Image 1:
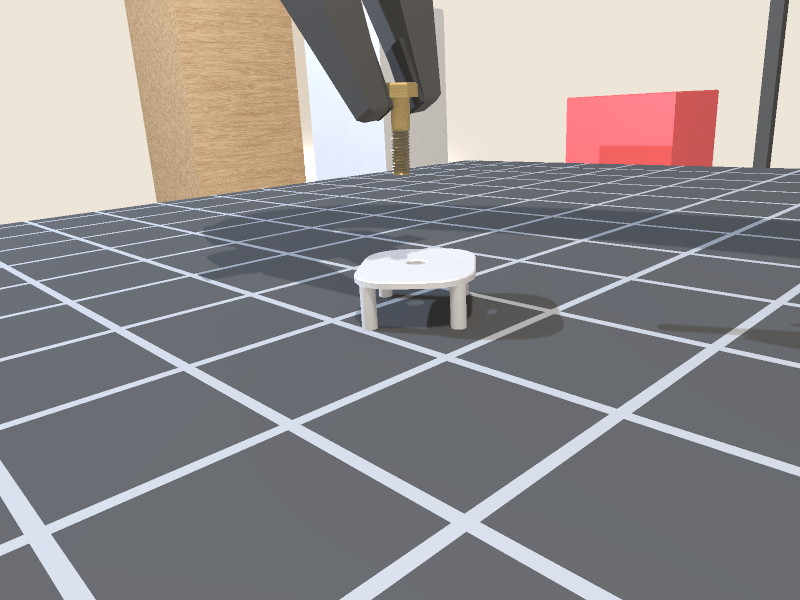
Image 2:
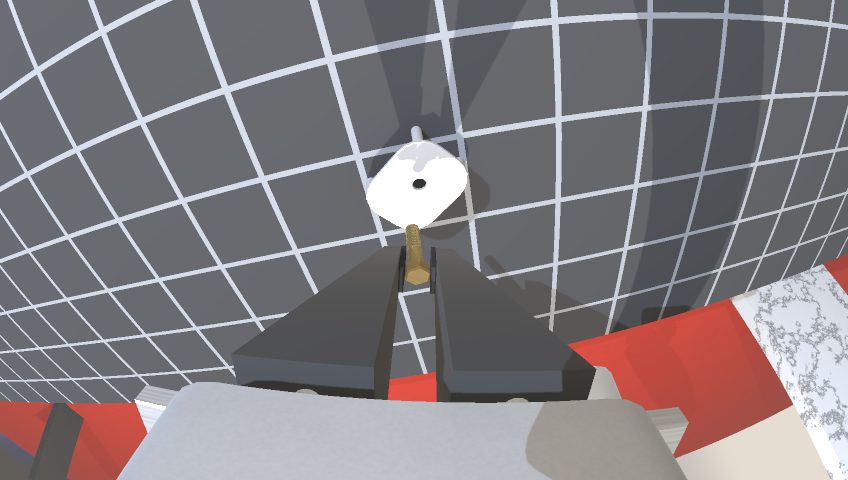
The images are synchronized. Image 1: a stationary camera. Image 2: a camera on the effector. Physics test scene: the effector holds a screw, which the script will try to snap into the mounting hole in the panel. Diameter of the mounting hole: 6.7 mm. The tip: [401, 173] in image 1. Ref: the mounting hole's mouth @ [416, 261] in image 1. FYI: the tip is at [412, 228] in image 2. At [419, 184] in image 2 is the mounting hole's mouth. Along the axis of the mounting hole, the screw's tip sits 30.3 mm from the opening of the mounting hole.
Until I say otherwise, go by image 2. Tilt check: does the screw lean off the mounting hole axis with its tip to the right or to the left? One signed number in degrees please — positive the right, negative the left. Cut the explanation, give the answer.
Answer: 0.0
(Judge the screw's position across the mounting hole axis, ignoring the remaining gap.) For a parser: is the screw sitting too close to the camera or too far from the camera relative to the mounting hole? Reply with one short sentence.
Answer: It is too far from the camera.
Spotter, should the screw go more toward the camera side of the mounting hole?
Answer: Yes
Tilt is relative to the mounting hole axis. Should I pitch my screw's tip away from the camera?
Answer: Yes.
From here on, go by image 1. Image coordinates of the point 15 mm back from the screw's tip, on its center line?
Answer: [400, 125]
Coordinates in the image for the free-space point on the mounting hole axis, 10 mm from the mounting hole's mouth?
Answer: [415, 233]
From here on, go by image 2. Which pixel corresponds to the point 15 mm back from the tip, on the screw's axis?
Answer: [415, 253]
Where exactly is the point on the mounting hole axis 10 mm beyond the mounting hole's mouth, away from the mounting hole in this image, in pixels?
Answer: [421, 196]
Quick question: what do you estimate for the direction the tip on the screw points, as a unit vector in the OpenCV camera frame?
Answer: [-0.10, -0.69, 0.72]
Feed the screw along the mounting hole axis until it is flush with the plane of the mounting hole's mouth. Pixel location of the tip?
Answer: [407, 189]
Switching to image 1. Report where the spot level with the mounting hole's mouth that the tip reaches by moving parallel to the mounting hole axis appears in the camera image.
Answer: [405, 266]
